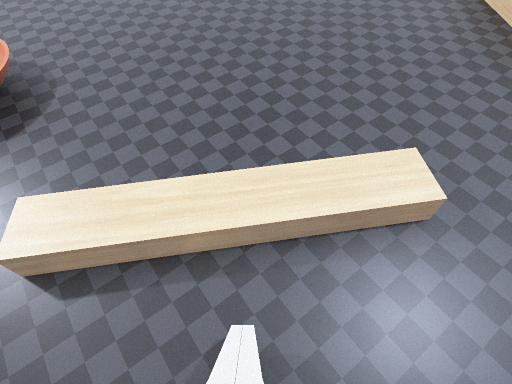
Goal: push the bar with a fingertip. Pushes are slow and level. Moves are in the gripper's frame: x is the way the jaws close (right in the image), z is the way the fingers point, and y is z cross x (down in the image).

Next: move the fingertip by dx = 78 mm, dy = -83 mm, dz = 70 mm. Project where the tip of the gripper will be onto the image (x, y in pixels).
(363, 157)

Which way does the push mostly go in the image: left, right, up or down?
up

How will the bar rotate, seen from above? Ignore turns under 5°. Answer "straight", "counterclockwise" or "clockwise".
counterclockwise

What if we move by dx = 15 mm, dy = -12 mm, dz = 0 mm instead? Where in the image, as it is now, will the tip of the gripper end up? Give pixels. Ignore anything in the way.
(274, 306)
